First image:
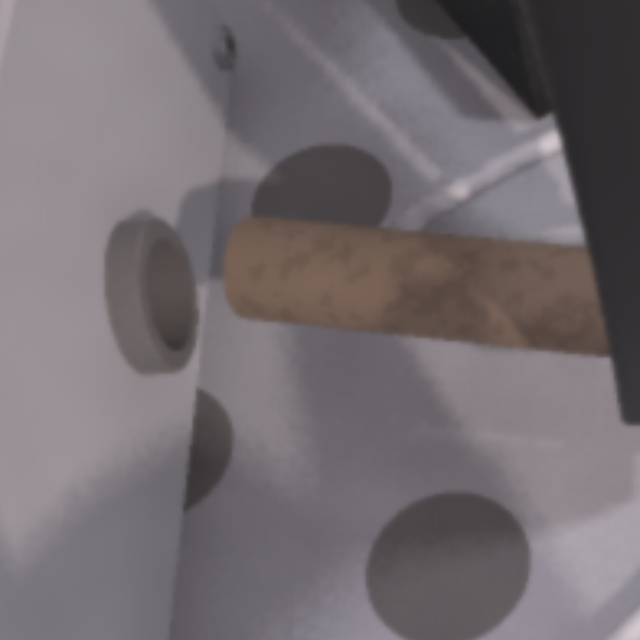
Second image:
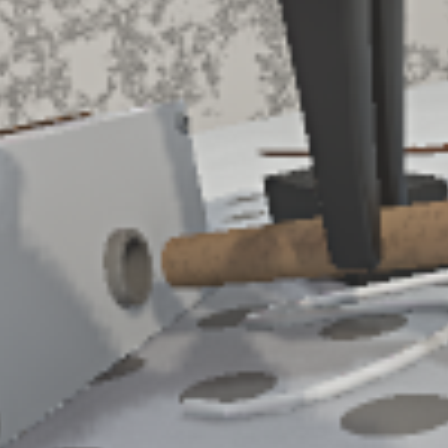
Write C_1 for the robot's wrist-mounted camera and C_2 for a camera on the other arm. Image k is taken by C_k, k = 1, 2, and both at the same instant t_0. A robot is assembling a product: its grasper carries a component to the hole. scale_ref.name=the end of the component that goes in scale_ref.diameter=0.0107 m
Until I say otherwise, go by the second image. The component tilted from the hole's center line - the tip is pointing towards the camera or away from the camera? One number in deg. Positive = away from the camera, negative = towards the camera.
+15
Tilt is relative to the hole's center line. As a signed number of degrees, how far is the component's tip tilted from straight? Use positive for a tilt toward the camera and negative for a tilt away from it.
-15°
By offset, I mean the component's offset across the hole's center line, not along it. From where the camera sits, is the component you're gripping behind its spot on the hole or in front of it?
Behind
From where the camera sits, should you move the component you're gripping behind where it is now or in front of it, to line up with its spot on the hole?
In front
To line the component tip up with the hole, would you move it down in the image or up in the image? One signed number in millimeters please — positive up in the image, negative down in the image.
+0.3
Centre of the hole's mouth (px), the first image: (170, 294)
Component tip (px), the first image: (249, 267)
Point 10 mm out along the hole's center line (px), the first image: (267, 285)
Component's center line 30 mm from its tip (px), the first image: (528, 295)
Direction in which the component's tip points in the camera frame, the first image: [-0.98, -0.11, 0.18]
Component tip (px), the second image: (177, 263)
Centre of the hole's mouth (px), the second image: (137, 266)
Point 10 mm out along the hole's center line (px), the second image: (182, 261)
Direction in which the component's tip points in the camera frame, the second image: [-0.78, 0.14, 0.61]
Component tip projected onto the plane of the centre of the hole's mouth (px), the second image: (144, 267)
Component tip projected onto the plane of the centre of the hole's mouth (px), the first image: (176, 274)
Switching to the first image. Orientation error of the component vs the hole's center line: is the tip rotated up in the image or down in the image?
Up
